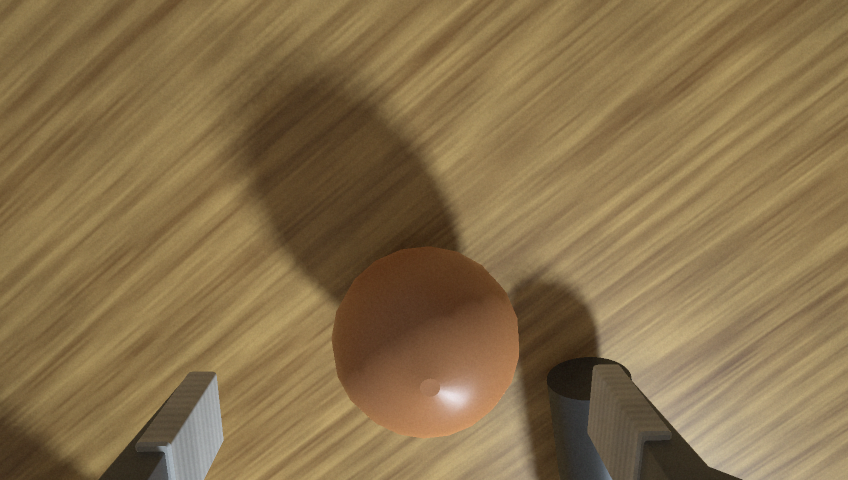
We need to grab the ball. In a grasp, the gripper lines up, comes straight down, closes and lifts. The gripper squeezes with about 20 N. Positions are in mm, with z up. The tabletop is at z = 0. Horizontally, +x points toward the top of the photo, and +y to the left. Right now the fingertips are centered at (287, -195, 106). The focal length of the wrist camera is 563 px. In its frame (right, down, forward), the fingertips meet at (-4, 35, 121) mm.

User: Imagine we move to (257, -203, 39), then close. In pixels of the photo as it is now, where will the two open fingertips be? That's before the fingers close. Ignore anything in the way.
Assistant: (311, 376) and (540, 372)

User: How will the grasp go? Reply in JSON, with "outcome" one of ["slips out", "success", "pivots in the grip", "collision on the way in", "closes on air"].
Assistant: {"outcome": "success"}

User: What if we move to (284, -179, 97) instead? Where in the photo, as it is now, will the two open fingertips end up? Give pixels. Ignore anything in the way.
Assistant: (162, 397) and (507, 391)

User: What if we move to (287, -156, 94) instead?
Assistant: (62, 382) and (407, 376)

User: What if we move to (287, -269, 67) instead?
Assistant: (524, 325) and (796, 321)

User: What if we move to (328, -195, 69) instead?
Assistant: (250, 186) and (555, 184)
